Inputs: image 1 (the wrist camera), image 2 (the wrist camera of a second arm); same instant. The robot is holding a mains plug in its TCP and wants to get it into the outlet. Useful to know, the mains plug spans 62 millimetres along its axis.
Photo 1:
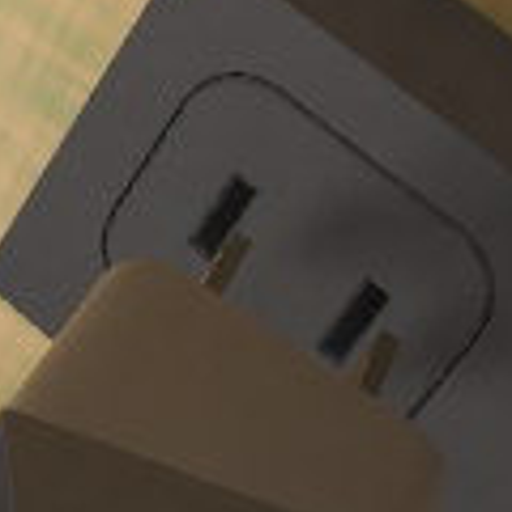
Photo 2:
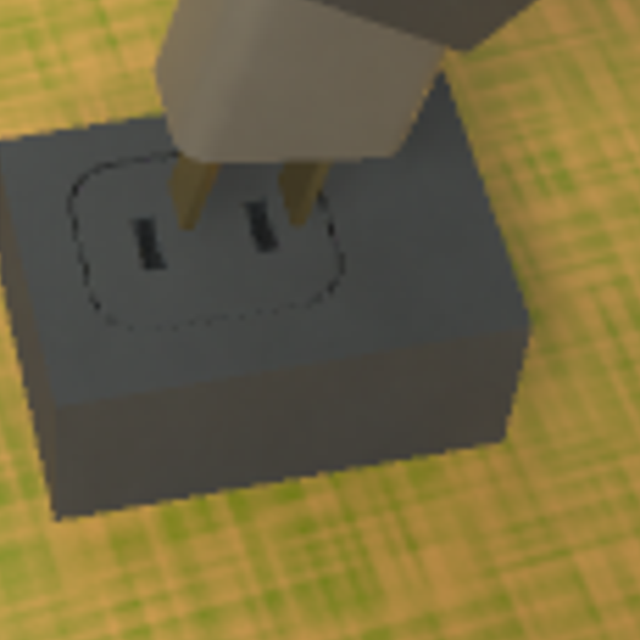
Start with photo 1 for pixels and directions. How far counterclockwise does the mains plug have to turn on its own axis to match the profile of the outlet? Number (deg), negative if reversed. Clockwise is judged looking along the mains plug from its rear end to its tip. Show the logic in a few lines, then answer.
Across its tip, its midline runs from (215, 261) to (377, 368)
Matched to the outlet, that would run from (215, 261) to (377, 368)
So it's rolled about 0°
=> 0
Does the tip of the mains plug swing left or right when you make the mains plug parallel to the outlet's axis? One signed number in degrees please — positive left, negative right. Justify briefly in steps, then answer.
Tip at (296, 314)
20 mm back along its center line: (230, 441)
If it were straight, that would be at (180, 402)
The difference has a component of 50.2 px right
At about 14.42 px/mm, that's 50.2 / 14.42 = 3.5 mm
Its rear end leans asin(3.5 / 20) = 10° that way, so its tip points left
=> -10
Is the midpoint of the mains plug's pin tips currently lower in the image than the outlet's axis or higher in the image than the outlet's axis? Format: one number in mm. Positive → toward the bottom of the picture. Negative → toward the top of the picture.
+1.8
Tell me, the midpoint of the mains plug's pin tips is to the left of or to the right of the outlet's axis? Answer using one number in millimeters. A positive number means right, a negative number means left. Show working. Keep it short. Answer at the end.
Tip at (296, 314), outlet at (287, 269)
Gap along the axis ≈ 4.4 mm
Pushed straight in, it lands at (318, 297)
Its miss has a component of 32.3 px right
Scale that way ≈ 12.7 px/mm
Offset = 32.3 / 12.7 = 2.5 mm
=> +2.5
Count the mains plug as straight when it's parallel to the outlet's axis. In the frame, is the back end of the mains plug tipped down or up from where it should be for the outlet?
down
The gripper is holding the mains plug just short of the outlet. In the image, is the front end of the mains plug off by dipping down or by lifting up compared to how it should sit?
up
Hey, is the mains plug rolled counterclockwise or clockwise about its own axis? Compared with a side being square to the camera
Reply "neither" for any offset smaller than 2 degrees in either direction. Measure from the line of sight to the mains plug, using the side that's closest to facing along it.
Clockwise
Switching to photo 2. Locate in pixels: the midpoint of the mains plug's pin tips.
(235, 207)
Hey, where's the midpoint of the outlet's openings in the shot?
(205, 232)
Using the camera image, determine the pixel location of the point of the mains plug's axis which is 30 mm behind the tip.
(310, 29)
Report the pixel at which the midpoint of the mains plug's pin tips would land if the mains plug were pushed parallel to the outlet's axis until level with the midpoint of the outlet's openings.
(232, 230)
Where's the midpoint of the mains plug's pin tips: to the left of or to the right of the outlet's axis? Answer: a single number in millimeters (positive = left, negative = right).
-3.0
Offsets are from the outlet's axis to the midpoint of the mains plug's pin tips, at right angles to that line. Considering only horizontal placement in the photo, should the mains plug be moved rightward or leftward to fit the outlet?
It should be moved leftward.
